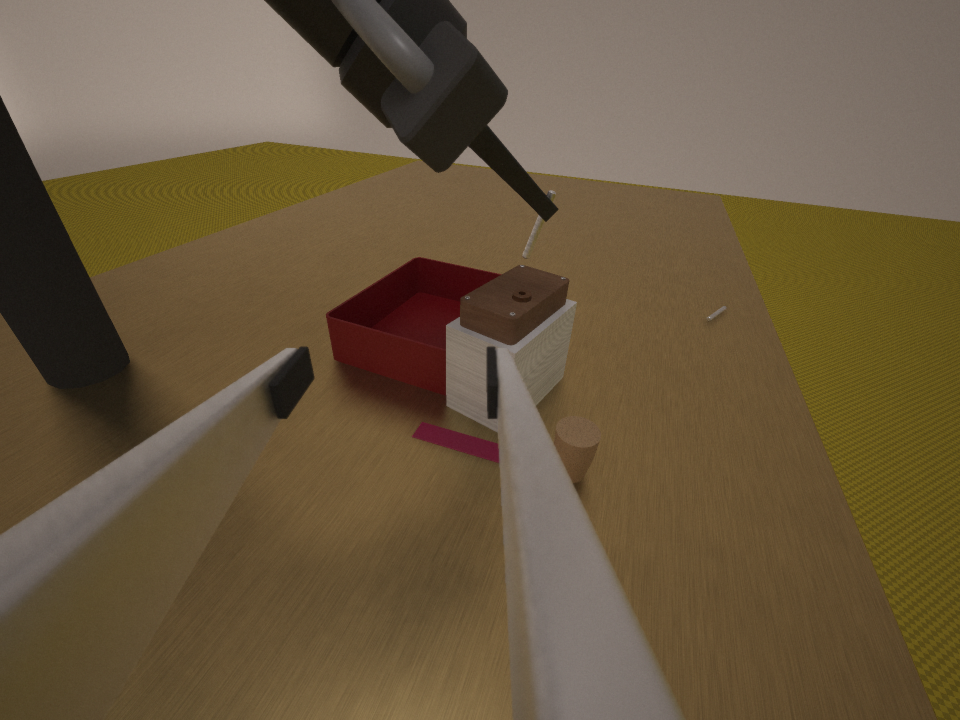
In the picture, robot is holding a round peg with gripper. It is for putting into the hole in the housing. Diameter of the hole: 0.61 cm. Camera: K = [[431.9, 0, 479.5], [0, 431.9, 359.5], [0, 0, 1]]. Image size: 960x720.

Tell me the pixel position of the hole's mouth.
(522,293)
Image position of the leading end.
(525,257)
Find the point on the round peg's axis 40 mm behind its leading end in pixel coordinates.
(546,205)
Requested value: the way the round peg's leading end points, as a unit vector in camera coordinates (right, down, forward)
[-0.32, 0.79, 0.52]
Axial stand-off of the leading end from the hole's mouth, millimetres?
28.6 mm
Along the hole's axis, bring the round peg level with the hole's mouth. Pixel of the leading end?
(521,292)
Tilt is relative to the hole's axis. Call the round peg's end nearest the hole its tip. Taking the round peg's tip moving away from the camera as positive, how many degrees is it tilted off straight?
-3°
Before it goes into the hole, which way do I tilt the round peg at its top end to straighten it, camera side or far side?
Camera side
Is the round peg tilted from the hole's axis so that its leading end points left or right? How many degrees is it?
Left, 16°
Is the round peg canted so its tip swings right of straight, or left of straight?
Left
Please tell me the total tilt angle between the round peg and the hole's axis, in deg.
17°
